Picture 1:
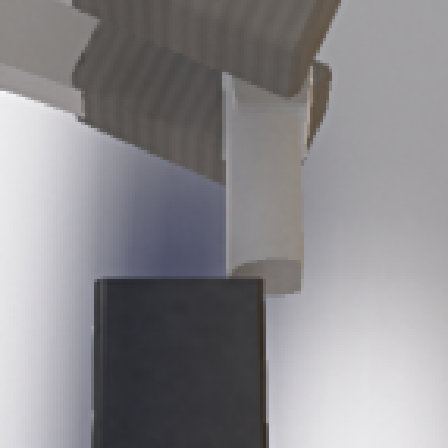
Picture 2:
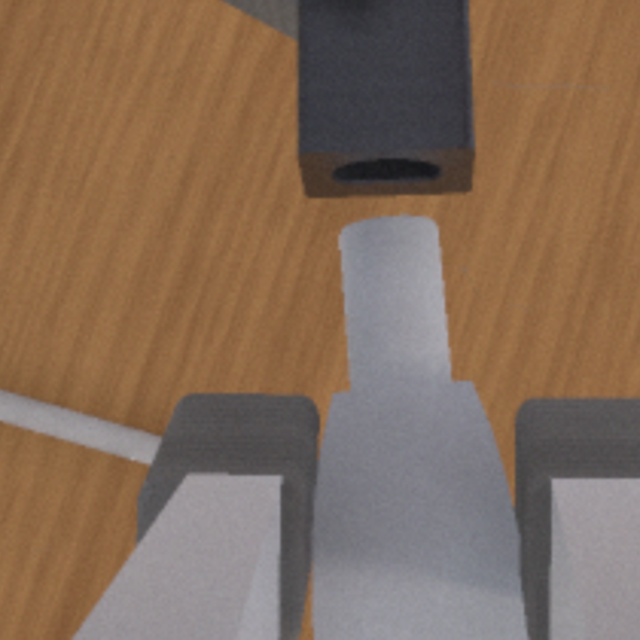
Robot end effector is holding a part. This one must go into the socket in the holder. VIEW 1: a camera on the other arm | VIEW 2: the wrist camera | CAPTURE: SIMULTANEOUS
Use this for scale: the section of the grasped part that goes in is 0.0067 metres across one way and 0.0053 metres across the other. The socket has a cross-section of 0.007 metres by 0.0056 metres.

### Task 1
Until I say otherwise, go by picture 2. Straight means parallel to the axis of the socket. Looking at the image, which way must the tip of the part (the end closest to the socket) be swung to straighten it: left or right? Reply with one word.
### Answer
right

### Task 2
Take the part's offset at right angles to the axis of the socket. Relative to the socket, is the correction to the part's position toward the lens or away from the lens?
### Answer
Toward the lens

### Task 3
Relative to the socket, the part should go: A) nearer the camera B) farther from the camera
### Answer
A
